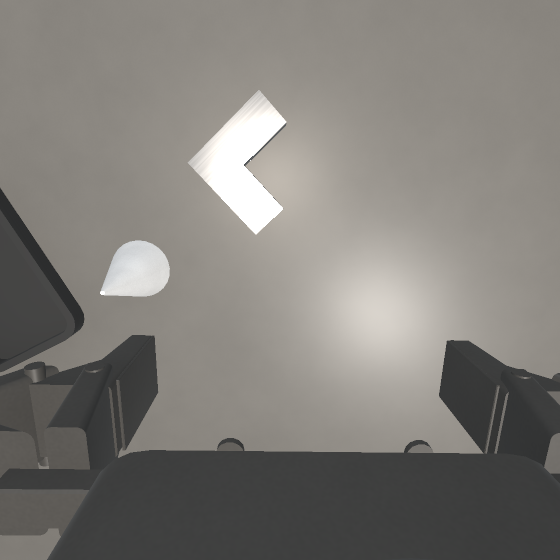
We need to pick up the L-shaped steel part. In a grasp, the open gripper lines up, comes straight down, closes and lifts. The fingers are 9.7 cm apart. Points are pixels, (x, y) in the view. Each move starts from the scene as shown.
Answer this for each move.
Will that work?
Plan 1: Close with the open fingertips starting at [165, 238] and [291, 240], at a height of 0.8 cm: No.
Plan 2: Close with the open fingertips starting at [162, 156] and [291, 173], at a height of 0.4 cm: Yes.
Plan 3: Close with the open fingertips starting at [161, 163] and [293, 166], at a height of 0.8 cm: Yes.
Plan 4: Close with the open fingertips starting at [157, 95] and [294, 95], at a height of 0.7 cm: No.
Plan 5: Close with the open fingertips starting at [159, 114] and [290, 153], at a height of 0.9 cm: Yes.
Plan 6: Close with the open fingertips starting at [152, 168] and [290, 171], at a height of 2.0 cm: No.
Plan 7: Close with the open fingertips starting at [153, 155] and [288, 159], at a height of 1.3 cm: Yes.
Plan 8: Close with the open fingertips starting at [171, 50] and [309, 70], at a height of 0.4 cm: No.
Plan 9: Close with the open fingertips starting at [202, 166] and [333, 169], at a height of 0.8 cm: No.
